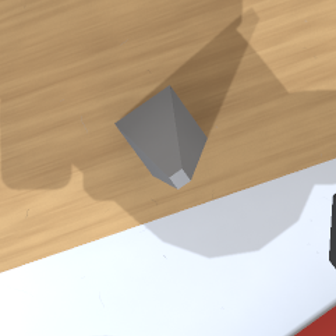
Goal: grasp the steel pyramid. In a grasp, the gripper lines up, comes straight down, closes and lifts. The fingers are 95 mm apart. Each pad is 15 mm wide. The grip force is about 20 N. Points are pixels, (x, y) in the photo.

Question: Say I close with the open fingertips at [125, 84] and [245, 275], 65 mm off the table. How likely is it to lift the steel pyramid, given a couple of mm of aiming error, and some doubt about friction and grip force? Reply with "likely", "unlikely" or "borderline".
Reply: borderline
